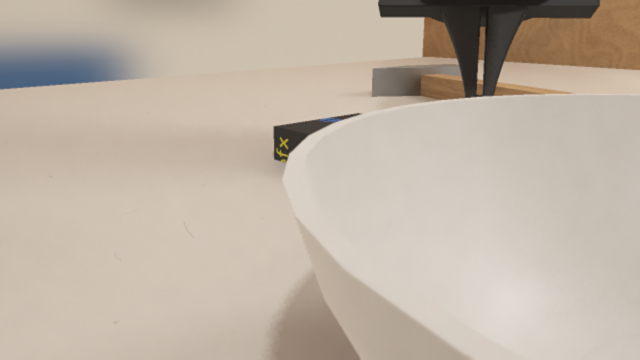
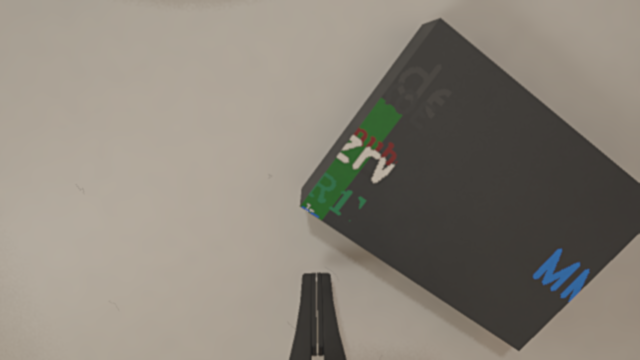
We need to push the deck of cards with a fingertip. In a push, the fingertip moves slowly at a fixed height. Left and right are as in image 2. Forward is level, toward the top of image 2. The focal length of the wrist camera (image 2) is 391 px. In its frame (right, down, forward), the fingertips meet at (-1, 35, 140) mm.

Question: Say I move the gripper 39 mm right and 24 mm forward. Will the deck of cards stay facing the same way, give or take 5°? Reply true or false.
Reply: true
